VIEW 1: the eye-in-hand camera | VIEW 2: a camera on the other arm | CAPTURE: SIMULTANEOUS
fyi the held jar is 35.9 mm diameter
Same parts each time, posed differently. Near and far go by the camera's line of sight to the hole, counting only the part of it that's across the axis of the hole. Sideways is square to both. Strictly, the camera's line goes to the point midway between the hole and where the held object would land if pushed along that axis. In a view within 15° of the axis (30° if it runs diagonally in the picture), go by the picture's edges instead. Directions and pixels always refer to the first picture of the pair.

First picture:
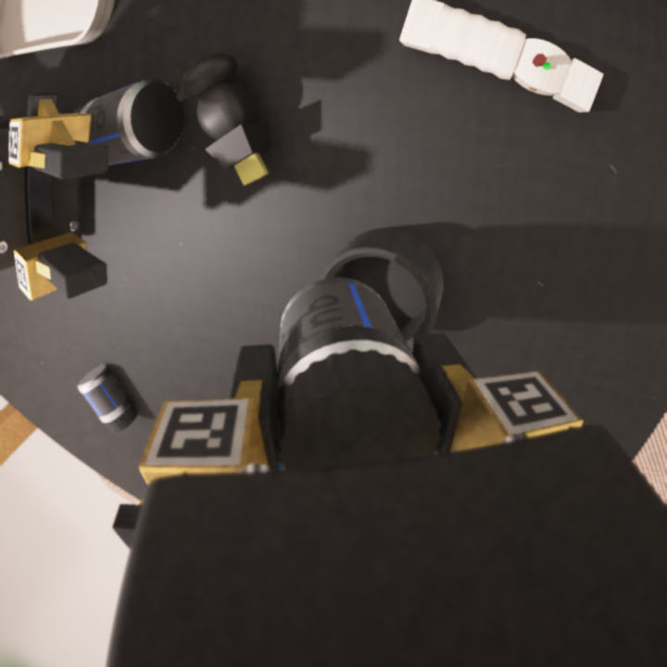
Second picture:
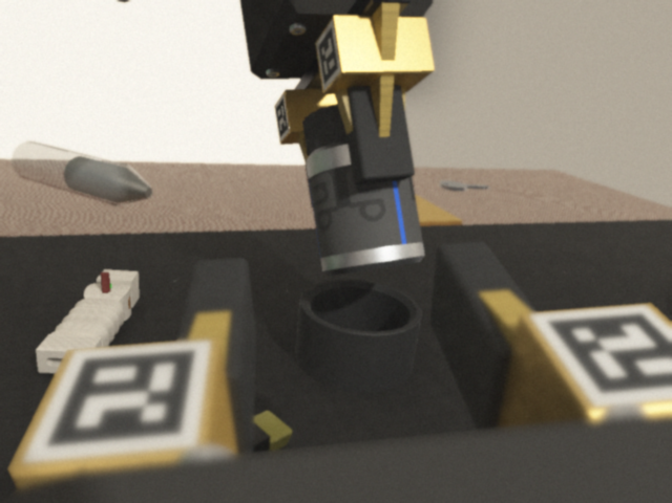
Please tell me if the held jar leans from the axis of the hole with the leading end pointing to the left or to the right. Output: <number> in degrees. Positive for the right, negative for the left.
-21
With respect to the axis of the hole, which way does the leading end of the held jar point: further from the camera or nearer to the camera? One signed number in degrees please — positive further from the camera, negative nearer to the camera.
18
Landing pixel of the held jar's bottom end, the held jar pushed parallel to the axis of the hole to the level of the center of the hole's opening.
(352, 301)
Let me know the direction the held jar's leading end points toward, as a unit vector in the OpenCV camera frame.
[-0.11, -0.49, 0.86]
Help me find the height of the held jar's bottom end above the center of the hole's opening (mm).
17.8 mm

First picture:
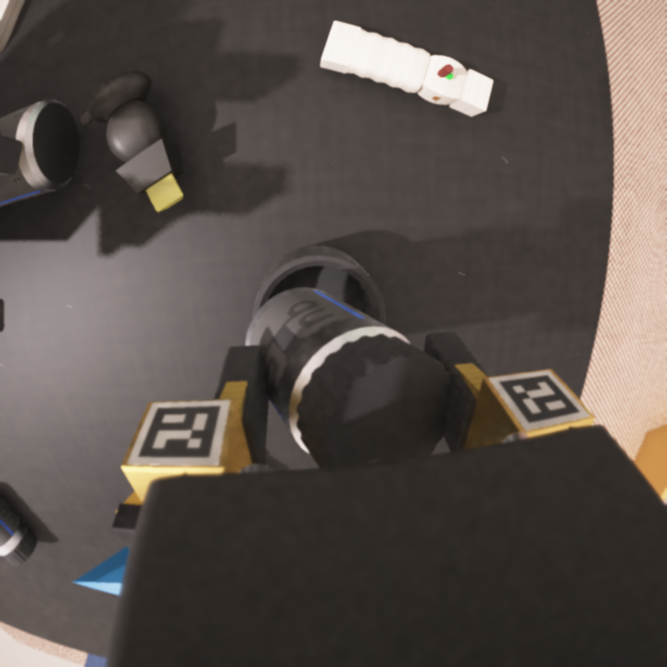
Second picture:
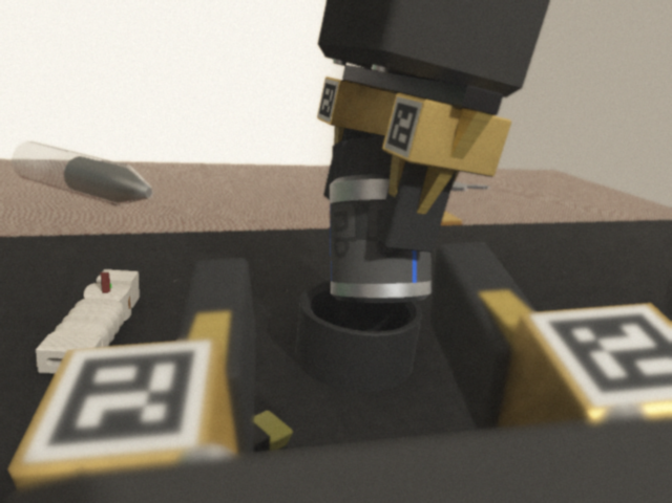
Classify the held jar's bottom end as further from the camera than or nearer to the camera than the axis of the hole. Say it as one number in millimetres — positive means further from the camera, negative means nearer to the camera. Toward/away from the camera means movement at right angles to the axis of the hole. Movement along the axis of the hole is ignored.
3.5
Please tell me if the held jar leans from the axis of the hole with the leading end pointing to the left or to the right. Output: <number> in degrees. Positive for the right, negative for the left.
-21
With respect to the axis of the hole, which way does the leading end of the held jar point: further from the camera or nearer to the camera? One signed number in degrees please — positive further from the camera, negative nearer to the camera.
-2
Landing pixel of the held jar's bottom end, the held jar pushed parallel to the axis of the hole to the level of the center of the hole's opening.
(297, 333)
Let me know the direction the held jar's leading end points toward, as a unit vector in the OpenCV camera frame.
[-0.46, -0.34, 0.82]
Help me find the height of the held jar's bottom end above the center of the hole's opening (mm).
5.9 mm

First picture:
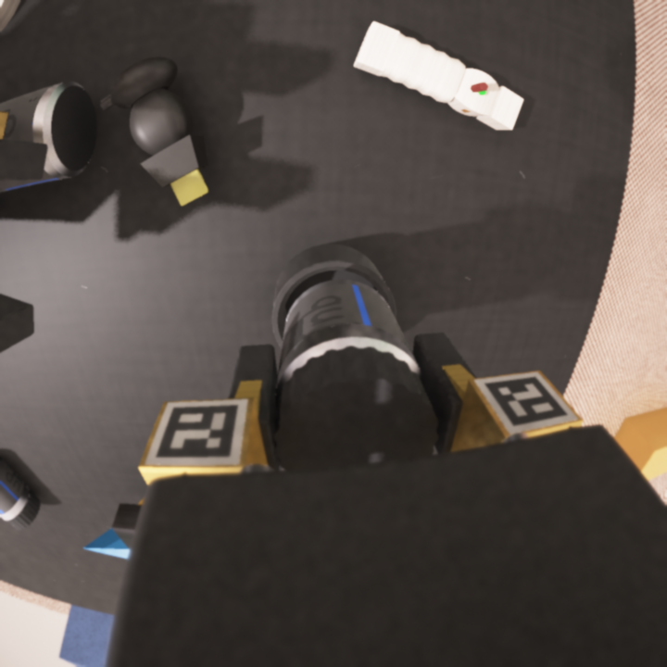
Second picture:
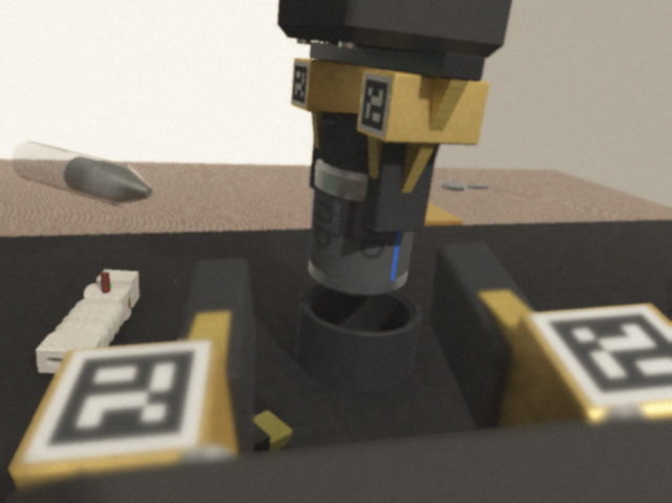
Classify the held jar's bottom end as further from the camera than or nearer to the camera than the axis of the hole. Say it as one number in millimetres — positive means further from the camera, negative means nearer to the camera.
-2.8
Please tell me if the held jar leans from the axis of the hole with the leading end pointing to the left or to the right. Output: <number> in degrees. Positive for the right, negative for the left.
2
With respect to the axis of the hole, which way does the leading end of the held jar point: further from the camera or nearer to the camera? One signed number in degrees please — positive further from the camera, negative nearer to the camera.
2
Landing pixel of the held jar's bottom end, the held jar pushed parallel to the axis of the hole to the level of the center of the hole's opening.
(336, 314)
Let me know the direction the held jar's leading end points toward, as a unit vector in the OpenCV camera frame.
[-0.07, -0.46, 0.88]
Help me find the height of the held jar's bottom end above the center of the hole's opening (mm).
11.6 mm

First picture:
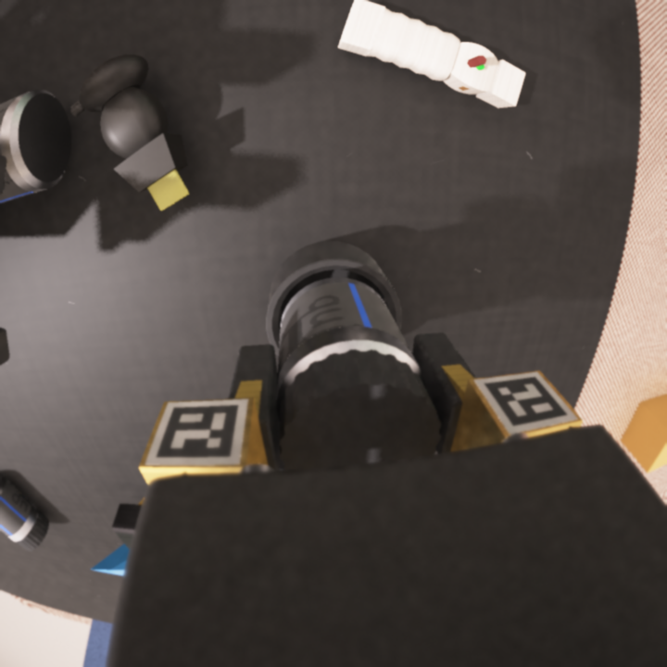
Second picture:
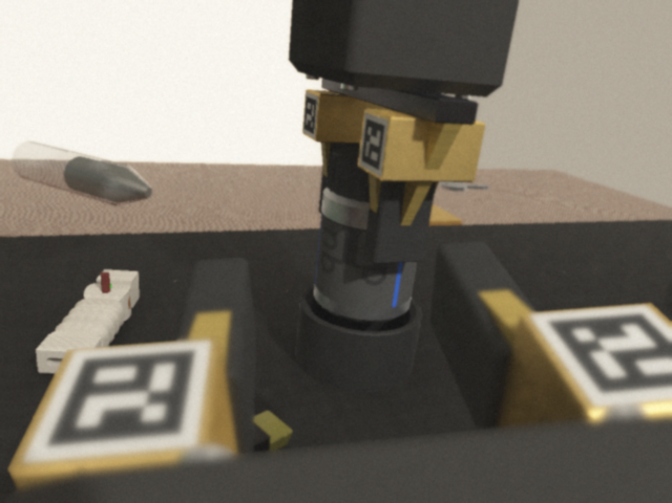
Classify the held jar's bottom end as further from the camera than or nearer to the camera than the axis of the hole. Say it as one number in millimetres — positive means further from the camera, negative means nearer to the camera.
0.0
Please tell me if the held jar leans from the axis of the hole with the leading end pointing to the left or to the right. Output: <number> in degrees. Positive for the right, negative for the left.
0
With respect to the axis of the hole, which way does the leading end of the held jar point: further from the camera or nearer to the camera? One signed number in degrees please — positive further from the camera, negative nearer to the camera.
0
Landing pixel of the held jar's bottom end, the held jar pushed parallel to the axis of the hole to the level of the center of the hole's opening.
(335, 325)
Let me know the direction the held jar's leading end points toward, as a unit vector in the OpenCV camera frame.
[-0.11, -0.49, 0.86]
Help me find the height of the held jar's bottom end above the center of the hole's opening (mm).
0.8 mm

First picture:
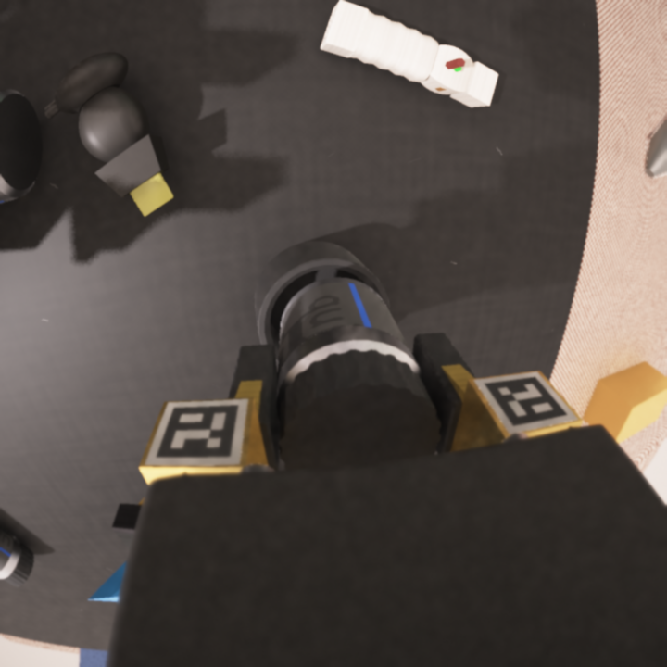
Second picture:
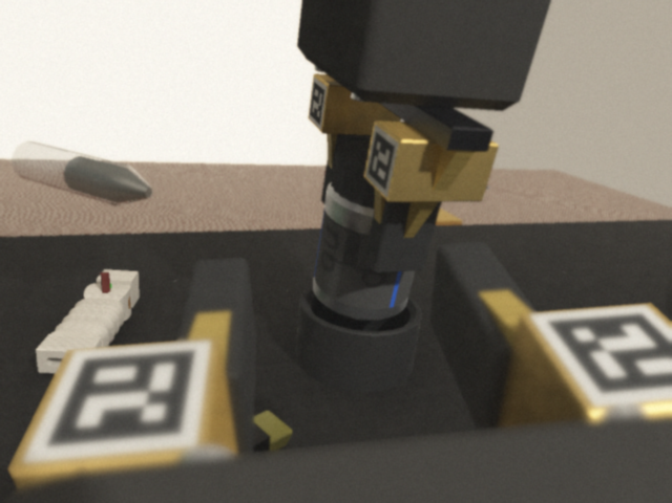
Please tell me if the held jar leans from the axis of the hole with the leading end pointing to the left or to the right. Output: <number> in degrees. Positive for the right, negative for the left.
8
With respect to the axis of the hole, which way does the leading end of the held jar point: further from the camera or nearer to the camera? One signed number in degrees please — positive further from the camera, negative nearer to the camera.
3
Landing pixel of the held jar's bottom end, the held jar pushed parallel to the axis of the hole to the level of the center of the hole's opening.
(333, 323)
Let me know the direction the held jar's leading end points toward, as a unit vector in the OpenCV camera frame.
[-0.11, -0.49, 0.86]
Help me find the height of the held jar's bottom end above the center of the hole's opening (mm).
2.5 mm
